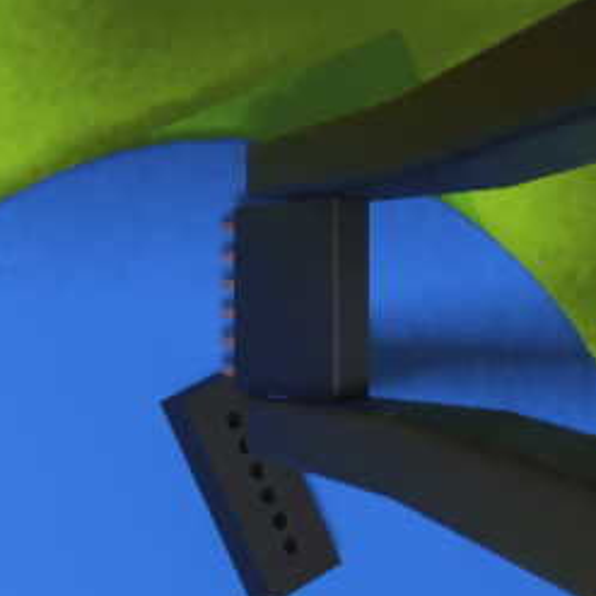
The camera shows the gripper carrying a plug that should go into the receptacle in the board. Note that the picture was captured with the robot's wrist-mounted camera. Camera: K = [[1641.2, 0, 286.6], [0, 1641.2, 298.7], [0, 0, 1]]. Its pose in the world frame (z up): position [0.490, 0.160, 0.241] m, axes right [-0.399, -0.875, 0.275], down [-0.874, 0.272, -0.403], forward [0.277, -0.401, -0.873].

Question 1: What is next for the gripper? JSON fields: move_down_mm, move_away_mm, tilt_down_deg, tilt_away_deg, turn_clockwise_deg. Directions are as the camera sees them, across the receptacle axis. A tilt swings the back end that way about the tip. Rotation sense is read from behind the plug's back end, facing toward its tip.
{"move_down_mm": 23.3, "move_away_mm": 3.0, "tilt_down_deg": -6, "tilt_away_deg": -2, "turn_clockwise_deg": -24}
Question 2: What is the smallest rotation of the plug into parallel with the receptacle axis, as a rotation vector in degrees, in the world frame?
[-1, 6, 0]
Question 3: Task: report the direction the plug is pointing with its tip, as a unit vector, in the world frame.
[0.44, 0.07, -0.90]
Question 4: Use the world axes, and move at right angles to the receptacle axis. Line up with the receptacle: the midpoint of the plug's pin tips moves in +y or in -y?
+y
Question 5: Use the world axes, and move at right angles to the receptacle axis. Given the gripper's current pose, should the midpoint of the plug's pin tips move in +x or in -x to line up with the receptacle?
-x
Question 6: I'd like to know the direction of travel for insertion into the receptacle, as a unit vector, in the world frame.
[0.34, 0.05, -0.94]
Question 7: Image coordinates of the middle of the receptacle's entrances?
(263, 482)
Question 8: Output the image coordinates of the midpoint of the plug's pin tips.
(224, 299)
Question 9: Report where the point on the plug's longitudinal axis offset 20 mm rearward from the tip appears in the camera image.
(303, 299)
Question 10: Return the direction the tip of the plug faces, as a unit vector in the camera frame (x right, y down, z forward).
[-0.48, 0.00, 0.88]
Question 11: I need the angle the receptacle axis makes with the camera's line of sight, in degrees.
25
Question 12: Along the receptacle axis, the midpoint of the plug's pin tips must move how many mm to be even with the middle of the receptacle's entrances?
1.1 mm
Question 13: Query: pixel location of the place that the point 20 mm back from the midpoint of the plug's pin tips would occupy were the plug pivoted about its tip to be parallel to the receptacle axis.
(296, 282)
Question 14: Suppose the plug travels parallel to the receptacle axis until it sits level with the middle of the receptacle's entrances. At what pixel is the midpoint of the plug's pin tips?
(221, 300)
